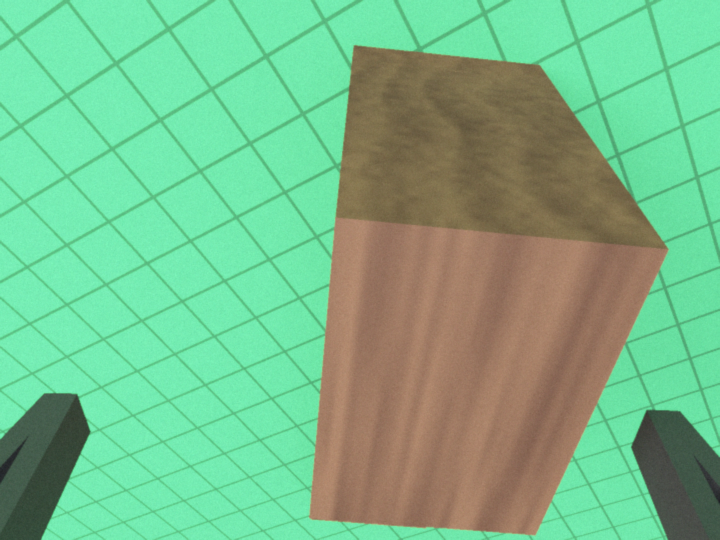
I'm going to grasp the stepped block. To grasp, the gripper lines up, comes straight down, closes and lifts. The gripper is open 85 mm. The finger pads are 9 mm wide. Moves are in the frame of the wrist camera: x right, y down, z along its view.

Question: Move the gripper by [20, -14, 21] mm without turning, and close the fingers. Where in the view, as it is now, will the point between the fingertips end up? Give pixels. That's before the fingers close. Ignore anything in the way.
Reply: [466, 320]

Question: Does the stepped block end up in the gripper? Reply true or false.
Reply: true
